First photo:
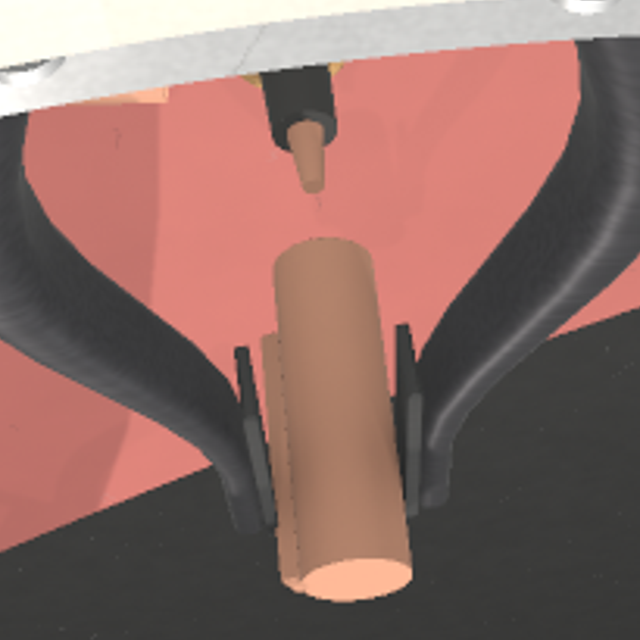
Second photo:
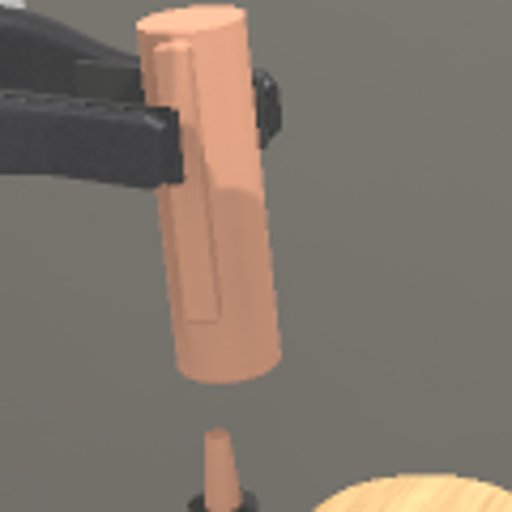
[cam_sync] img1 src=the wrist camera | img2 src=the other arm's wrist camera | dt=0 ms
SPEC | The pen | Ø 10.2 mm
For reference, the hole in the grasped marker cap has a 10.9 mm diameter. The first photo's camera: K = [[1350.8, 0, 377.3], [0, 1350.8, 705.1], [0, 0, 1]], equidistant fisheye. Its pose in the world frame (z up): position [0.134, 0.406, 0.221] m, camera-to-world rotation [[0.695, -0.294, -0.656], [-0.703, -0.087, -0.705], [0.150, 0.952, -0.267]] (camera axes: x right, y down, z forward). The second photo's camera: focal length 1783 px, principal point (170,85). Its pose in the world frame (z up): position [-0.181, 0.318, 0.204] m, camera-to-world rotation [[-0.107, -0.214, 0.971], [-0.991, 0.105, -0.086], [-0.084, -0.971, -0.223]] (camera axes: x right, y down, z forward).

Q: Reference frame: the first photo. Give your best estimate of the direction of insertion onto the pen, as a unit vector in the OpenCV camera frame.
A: [-0.15, -0.95, 0.27]
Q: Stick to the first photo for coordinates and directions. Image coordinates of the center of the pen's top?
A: (314,187)
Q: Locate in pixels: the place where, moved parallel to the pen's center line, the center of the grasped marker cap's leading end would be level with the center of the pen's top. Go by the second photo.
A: (235,440)
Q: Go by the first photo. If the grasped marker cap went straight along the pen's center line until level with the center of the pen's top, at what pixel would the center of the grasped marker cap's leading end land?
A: (312,202)
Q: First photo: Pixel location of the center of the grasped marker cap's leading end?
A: (322,265)
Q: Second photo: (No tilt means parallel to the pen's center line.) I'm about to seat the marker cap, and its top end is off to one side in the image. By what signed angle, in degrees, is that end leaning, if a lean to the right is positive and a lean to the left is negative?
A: -1.7°
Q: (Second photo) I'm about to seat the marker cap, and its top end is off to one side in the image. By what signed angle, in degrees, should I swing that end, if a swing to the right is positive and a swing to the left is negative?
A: 1.7°
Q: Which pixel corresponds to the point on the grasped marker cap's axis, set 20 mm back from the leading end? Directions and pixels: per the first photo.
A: (336,394)
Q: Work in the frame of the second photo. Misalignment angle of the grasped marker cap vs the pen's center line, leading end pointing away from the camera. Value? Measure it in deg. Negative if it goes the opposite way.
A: 1.9
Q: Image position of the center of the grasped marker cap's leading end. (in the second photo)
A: (229,362)
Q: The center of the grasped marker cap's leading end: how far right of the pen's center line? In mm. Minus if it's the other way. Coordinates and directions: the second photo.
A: 2.4
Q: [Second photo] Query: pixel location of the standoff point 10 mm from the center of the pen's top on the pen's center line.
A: (211,362)
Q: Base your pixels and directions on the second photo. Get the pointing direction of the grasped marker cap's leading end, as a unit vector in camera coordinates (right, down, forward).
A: [0.11, 0.96, 0.25]
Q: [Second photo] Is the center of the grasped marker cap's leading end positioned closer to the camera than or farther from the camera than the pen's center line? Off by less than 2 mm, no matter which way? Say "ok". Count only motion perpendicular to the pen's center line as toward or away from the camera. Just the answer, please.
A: closer
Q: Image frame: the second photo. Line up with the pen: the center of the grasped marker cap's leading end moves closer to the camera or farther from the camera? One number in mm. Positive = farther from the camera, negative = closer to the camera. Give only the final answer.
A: 2.4
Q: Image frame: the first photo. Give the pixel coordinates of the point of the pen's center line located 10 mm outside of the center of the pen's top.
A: (323,245)
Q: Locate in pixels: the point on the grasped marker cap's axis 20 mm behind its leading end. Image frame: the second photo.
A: (212,215)
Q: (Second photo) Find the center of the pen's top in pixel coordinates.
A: (217,433)
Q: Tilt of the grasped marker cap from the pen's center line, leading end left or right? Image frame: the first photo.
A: right
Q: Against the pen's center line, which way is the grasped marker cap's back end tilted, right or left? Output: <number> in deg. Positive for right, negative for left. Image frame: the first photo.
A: -2.5
